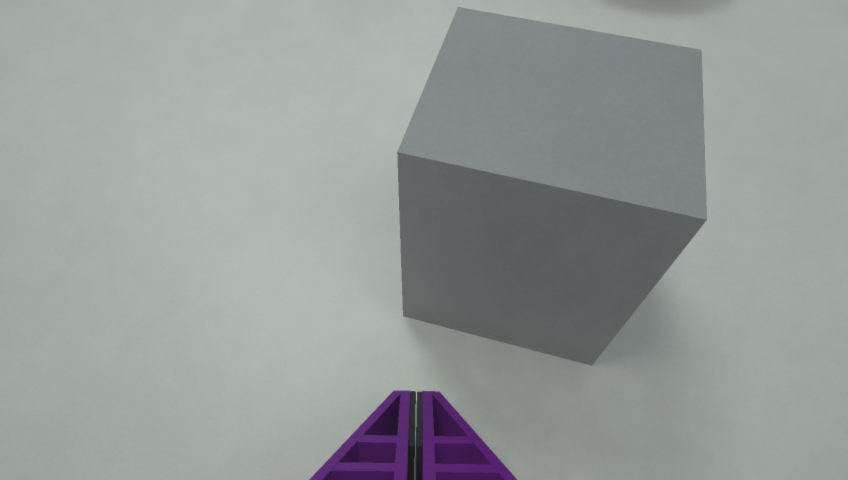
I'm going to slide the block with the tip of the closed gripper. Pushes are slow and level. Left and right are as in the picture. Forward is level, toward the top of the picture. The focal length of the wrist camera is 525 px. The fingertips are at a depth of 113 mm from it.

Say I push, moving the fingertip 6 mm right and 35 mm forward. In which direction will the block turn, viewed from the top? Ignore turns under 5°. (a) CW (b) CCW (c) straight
a

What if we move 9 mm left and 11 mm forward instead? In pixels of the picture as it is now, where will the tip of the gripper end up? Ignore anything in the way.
(376, 360)

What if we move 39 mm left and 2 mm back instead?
(234, 418)
